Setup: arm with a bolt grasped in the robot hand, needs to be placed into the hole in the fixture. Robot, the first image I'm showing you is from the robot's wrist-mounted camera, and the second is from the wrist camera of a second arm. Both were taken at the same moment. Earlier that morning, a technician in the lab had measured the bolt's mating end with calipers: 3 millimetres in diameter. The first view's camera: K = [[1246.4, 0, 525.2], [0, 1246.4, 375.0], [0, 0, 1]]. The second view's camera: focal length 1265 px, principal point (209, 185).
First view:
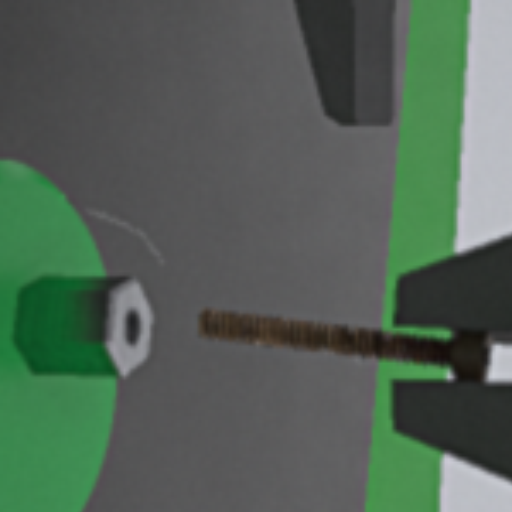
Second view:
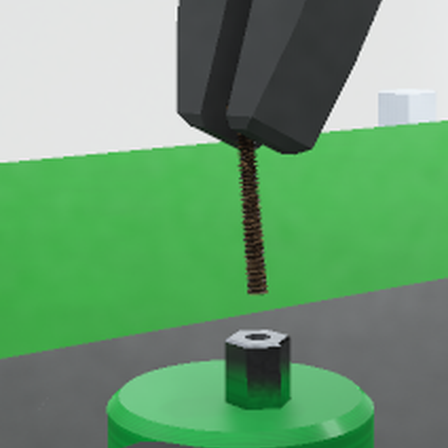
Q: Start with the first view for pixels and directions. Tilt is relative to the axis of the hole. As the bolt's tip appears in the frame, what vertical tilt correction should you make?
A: Tip tilted down

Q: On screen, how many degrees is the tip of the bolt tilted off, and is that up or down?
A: 5°, up

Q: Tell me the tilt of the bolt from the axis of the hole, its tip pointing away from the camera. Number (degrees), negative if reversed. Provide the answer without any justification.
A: 0

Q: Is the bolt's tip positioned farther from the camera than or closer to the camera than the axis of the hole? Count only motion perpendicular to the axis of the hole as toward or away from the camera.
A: Farther

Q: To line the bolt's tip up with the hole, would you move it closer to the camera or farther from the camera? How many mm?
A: 0.8 mm closer
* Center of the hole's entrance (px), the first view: (132, 327)
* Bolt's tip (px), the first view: (203, 322)
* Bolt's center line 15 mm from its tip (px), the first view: (361, 342)
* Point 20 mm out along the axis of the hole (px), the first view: (345, 333)
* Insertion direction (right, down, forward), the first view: [-0.99, -0.03, 0.13]
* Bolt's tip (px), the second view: (257, 293)
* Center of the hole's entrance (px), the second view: (257, 336)
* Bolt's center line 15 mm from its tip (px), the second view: (249, 185)
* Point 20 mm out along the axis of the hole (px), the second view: (257, 195)
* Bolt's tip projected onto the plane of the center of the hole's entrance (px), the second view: (257, 338)
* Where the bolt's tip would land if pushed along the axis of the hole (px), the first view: (136, 321)

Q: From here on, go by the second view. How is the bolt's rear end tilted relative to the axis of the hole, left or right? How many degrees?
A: 4 degrees left
